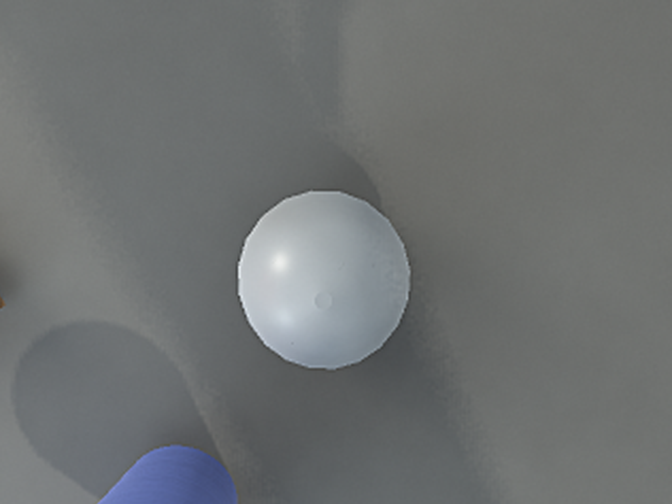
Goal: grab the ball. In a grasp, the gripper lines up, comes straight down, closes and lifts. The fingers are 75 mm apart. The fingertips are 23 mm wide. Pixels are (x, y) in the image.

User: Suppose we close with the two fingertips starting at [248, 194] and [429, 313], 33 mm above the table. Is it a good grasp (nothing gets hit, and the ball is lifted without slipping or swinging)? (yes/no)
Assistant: yes
